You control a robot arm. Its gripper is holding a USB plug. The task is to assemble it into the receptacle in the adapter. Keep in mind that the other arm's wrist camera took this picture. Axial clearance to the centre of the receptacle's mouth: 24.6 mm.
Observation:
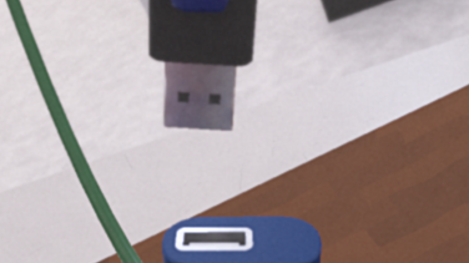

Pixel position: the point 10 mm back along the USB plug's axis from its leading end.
(200, 69)
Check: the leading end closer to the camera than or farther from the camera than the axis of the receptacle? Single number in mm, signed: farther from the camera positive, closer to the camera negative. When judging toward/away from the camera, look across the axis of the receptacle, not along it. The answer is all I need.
0.5
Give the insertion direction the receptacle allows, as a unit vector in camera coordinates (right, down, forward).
[0.01, 0.80, 0.60]
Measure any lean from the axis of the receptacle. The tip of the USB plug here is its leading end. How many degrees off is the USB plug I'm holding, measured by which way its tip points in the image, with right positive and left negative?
-4.4°
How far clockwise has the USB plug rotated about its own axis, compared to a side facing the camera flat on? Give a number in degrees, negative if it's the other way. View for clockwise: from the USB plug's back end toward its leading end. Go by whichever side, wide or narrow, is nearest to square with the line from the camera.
1.7
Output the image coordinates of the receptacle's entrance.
(214, 238)
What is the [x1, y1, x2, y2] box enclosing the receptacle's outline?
[181, 231, 246, 246]
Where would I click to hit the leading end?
(198, 125)
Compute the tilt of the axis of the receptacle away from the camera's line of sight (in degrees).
53.4
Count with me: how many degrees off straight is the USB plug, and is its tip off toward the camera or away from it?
6.5 degrees, toward the camera.
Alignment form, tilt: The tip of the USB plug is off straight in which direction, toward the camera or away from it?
The tip is off straight by 6.5° toward the camera.
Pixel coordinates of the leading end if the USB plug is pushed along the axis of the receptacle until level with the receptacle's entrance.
(203, 237)
